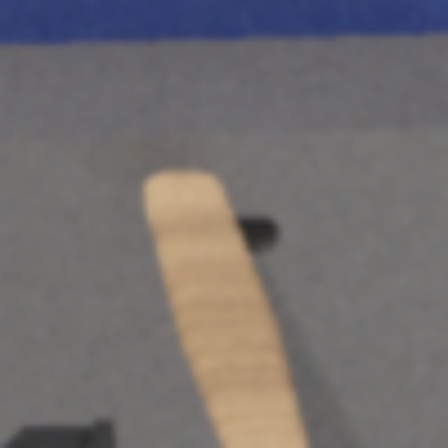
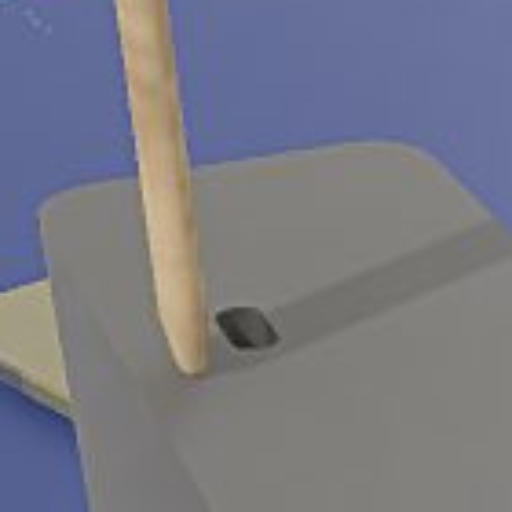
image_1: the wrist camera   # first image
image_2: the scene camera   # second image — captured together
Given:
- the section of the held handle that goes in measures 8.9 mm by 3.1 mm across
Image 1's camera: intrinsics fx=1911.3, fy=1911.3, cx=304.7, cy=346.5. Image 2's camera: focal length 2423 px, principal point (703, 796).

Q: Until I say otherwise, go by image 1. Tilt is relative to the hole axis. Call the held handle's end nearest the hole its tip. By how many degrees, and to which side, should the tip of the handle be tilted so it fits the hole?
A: 5° to the right

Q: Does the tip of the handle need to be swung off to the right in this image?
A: Yes.

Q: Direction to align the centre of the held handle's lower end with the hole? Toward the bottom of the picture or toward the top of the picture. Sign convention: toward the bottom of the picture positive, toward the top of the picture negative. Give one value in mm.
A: 7

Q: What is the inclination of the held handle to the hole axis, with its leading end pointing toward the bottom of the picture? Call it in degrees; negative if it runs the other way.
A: -1

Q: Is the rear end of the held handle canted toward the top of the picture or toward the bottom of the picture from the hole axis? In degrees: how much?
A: Down, 1 degree

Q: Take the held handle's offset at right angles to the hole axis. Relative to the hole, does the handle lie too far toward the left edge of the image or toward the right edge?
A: It lies too far toward the left edge.

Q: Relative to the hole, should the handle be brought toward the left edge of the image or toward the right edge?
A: It should be brought toward the right edge.
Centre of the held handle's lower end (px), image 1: (179, 180)
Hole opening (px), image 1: (236, 235)
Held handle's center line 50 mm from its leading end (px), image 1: (225, 324)
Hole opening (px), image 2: (246, 328)
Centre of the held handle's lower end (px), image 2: (190, 364)
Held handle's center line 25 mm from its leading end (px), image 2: (151, 78)
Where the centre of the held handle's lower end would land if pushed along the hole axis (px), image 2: (190, 368)
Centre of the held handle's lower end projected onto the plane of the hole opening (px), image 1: (179, 179)
